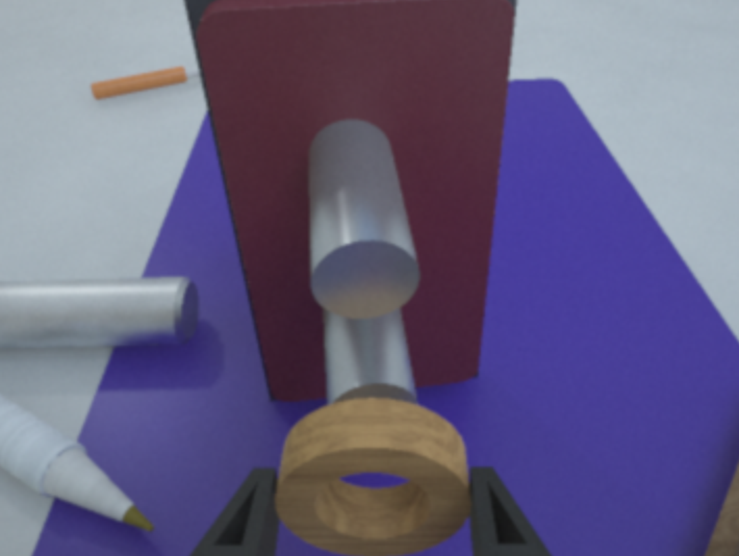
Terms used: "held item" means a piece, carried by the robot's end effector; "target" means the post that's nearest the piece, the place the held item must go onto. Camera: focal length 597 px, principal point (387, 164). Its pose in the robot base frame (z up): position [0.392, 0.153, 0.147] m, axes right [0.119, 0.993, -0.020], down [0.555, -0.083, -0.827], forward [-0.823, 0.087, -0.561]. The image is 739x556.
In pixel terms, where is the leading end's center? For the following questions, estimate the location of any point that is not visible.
(374, 456)

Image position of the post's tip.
(373, 411)

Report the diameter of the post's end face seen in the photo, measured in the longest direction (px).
90 px

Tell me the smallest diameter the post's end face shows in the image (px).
53 px

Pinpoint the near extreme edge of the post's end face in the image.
(370, 383)

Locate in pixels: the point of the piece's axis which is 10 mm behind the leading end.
(373, 505)

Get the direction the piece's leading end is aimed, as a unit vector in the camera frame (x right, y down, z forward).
[0.01, -0.51, 0.86]

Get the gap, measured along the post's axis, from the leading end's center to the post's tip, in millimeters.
10.0 mm

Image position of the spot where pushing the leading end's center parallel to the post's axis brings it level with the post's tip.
(369, 413)

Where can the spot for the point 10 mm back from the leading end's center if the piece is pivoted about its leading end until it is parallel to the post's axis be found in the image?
(379, 506)

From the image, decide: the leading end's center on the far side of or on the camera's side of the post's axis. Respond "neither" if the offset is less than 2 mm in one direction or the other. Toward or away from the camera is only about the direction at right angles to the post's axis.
neither

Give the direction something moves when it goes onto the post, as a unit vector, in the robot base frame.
[-1.00, 0.00, 0.00]

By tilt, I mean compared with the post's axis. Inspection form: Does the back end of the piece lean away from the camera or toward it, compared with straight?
The back end leans 3° toward the camera.

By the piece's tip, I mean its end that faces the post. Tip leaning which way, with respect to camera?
Away from the camera.

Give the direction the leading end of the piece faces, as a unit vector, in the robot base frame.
[-0.99, 0.12, -0.06]

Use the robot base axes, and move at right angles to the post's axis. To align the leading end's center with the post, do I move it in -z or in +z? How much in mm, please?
+z, 0.5 mm
